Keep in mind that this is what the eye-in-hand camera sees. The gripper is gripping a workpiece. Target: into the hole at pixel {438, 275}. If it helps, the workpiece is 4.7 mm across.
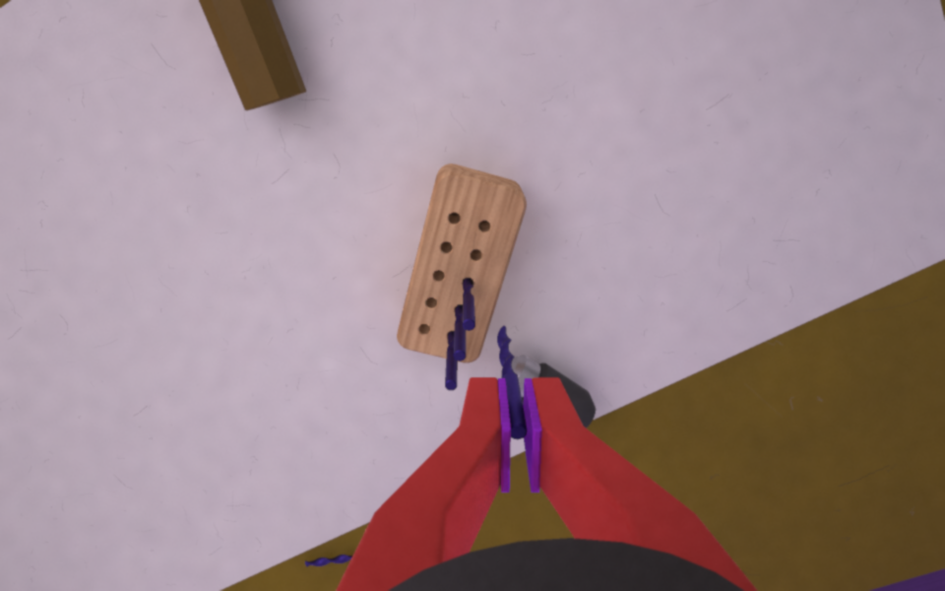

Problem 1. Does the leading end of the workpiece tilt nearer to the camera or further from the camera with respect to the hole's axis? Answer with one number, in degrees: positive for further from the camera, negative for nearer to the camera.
0
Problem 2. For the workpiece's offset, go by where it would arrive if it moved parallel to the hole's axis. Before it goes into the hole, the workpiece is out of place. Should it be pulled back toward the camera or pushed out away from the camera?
Pushed out
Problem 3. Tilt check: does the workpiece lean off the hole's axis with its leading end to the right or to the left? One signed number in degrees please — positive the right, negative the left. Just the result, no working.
0
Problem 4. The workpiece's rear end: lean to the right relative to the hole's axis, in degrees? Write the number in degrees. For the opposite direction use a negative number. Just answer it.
0
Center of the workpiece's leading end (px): (503, 331)
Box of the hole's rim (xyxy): [433, 270, 444, 281]
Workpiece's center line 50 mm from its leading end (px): (515, 413)
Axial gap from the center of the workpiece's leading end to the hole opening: 61 mm
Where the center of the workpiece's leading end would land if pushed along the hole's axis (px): (494, 271)
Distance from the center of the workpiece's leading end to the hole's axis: 24 mm
